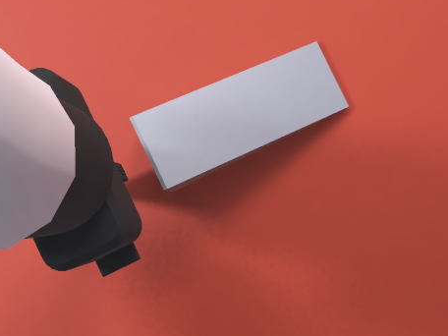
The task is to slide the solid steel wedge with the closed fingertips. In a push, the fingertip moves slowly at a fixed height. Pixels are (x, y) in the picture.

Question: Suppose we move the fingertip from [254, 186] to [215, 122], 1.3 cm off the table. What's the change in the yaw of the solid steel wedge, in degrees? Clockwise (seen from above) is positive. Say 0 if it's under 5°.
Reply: 0
